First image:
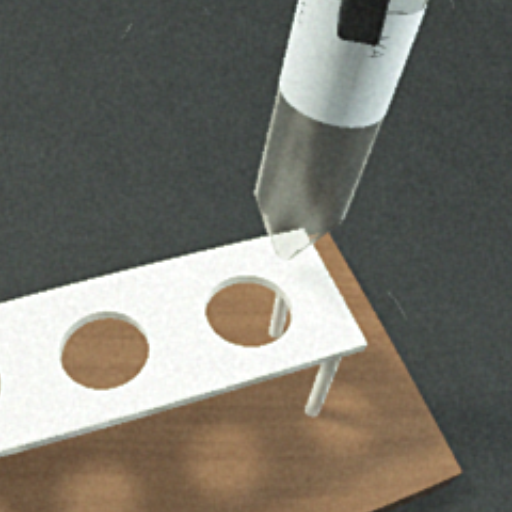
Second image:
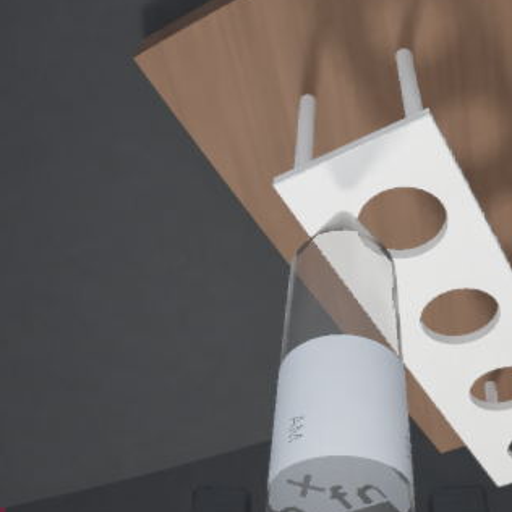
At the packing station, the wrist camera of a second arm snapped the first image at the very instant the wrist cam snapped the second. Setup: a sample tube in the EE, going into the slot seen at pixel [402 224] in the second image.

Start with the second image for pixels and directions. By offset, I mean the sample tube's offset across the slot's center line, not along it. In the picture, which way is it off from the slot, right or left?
left
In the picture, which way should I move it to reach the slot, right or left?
right
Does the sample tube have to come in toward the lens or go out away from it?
out
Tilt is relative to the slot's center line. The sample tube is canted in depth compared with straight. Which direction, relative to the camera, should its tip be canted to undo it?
Toward the camera
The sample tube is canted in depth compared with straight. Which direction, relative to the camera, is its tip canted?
Away from the camera
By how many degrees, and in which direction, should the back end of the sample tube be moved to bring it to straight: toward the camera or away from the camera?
4°, away from the camera
